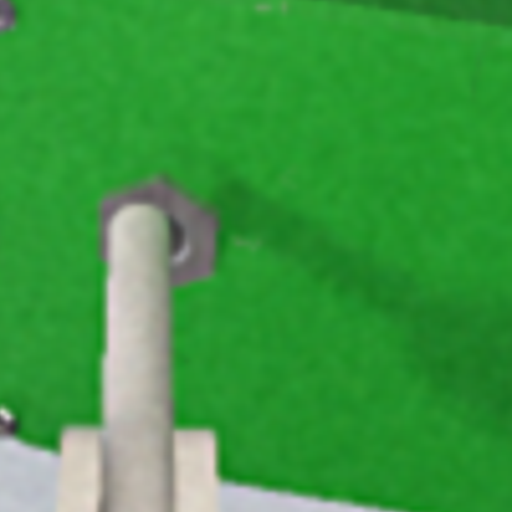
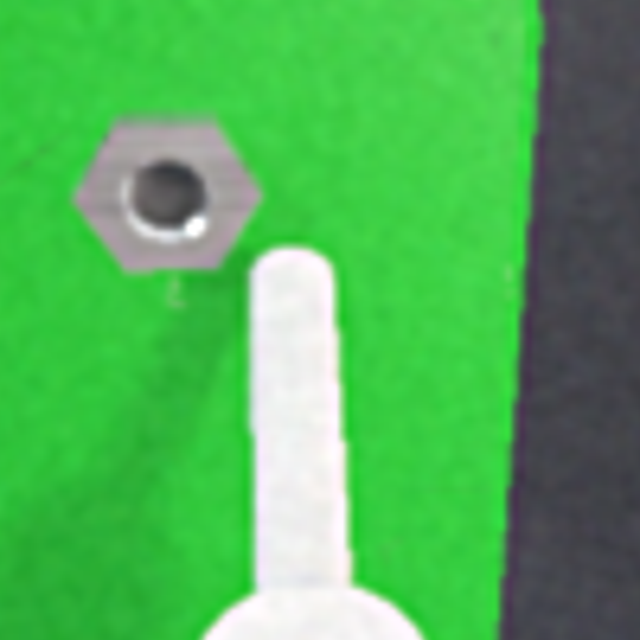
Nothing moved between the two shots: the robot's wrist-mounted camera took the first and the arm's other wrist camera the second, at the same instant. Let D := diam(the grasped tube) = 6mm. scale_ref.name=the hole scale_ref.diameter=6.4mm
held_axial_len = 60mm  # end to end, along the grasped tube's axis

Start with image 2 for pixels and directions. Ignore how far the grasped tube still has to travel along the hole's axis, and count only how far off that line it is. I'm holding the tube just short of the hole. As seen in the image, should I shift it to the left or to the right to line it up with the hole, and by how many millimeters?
To the left, 9.5 mm
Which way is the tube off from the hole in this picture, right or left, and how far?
Right, 9.5 mm
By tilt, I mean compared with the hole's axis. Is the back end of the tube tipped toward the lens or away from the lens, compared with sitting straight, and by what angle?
Away from the lens, 12°
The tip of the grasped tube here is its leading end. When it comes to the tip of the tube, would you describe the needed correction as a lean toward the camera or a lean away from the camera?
Away
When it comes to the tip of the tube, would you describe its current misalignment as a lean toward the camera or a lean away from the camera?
Toward
